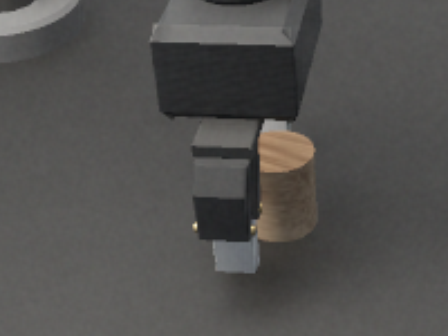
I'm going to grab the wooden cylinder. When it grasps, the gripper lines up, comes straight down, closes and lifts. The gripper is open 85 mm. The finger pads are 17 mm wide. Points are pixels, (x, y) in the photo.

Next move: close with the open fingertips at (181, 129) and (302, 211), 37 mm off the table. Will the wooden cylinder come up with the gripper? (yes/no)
no
